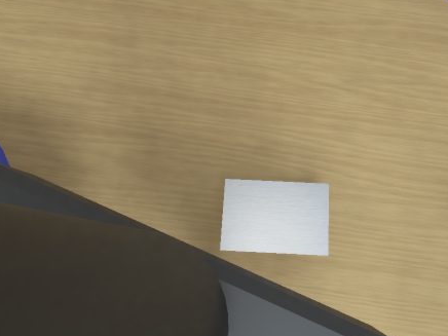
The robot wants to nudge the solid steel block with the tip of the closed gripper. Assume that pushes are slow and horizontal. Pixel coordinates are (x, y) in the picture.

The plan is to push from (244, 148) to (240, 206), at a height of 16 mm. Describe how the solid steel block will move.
It slides, and turns counterclockwise by about 25° (seen from above).

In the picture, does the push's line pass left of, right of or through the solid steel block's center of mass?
Left of it

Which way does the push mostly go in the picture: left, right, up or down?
down
